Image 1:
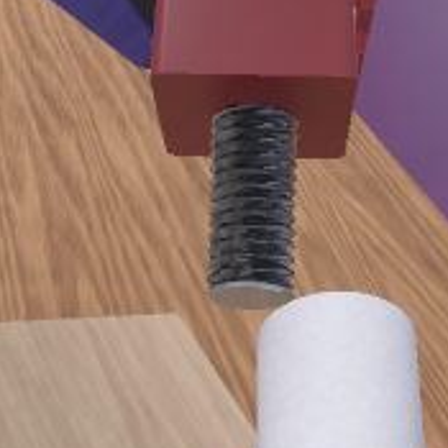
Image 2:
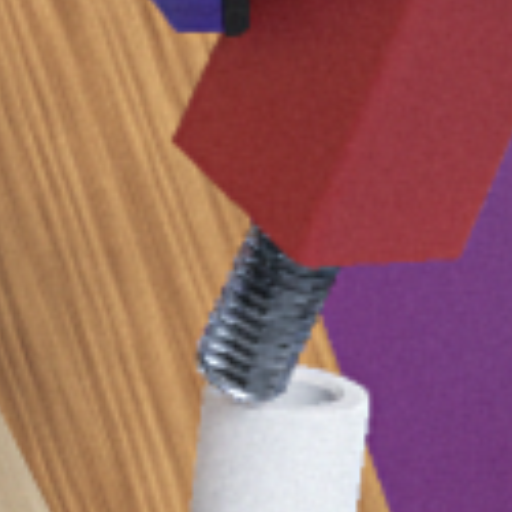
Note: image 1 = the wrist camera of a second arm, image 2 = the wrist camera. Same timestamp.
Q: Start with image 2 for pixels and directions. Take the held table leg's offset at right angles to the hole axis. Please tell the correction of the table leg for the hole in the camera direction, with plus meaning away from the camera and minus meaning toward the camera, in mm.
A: +8.5 mm

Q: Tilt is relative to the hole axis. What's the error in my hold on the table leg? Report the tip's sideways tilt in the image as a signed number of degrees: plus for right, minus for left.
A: -15°

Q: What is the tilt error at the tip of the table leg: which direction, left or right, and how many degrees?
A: Left, 15°

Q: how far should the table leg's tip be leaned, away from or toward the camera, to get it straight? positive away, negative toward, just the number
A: -15°

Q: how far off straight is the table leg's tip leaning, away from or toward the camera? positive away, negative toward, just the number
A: +15°

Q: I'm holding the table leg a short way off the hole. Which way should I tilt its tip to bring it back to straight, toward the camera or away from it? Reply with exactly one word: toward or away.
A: toward

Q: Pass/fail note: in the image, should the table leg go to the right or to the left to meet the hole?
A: To the right
